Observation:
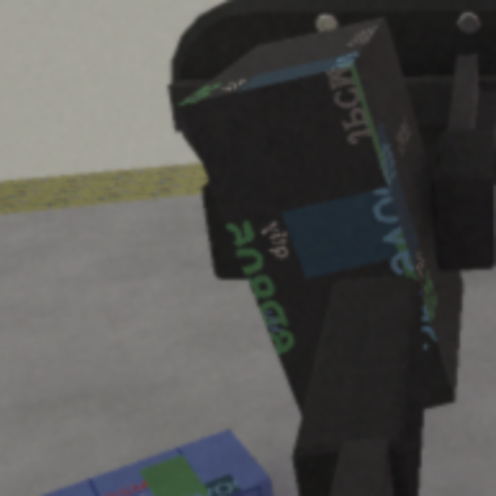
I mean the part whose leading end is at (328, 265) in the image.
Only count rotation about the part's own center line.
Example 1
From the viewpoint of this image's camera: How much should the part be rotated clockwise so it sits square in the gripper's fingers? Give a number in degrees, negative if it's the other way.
12
